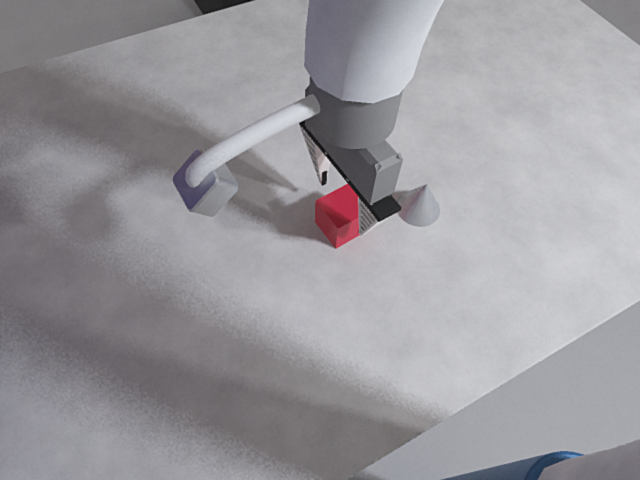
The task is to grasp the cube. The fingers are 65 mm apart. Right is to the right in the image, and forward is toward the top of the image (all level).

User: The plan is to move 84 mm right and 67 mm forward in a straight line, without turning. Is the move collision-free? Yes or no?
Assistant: No
